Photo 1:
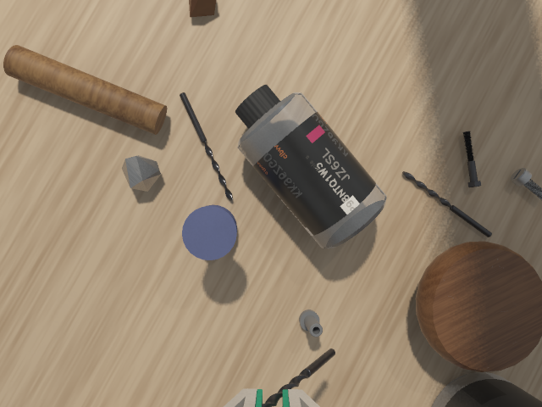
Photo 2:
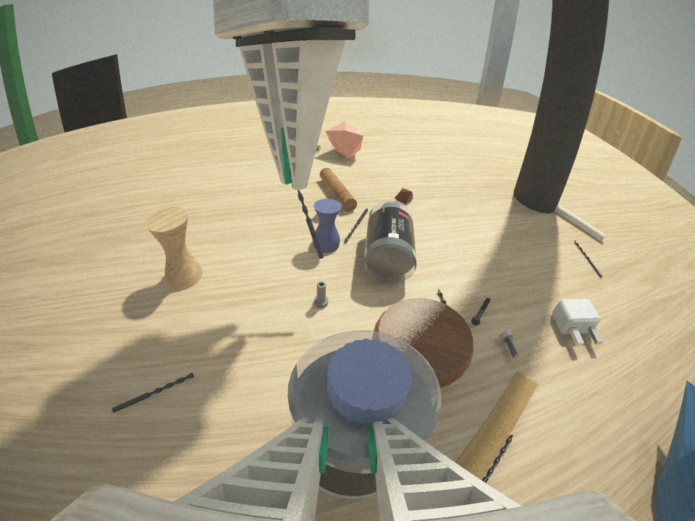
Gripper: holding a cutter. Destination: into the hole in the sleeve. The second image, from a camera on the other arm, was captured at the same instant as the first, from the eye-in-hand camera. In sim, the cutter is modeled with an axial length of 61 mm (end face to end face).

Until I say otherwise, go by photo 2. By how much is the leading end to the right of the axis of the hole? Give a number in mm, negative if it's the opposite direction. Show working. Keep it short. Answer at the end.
Leading end at (321, 258), hole at (321, 284)
Gap along the axis ≈ 25.7 mm
Pushed straight in, it lands at (321, 286)
Its miss has a component of 0.3 px left
Scale that way ≈ 1.42 px/mm
Offset = 0.3 / 1.42 = 0.2 mm
=> -0.2

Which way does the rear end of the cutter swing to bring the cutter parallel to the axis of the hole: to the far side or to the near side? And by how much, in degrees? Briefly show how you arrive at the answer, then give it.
If it were straight, the cutter would be seen about 50° from end-on
It's seen about 78° from end-on
Its rear end leans 78 - 50 = 28° to the far side, so its leading end points to the near side
=> 28° to the near side

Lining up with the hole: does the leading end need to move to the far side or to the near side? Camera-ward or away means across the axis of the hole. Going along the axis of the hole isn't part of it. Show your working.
Photo 2: leading end at (321, 258), hole at (321, 284)
Photo 1: leading end at (332, 352), hole at (316, 330)
Let g be the gap along the axis, d the offset away from photo 2's camera, and s the offset to the right in photo 2
s ≈ -0.2 mm
In photo 2 it looks 16.9 mm out along the axis: 0.71 g + 0.7 d = 16.9
In photo 1 it looks 10.8 mm out along the axis: 0.35 g - 0.91 d - 0.23 s = 10.8
Solving: g = 25.7 mm, d = -1.9 mm
=> Far side

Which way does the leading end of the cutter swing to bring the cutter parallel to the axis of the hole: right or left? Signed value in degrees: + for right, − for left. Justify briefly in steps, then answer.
Leading end at (321, 258)
30 mm back along its center line: (306, 214)
If it were straight, that would be at (322, 219)
The difference has a component of 16.9 px left
At about 1.62 px/mm, that's 16.9 / 1.62 = 10.4 mm
Its rear end leans asin(10.4 / 30) = 20° that way, so its leading end points right
=> -20
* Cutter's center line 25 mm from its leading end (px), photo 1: (309, 371)
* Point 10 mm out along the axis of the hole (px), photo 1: (320, 337)
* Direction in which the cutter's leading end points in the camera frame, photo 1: [0.47, 0.04, 0.88]
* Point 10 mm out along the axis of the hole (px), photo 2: (321, 273)
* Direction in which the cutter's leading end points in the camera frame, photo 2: [0.31, 0.92, 0.23]
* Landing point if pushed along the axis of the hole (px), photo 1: (319, 333)

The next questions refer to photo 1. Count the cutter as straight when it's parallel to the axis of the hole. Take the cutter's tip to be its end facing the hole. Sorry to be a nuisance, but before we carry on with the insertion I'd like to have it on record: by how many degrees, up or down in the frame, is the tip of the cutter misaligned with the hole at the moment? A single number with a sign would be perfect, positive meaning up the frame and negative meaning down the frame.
-2°

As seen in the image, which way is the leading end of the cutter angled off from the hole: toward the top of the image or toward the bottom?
bottom

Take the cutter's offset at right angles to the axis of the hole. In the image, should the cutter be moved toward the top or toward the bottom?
Top

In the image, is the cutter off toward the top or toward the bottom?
Bottom
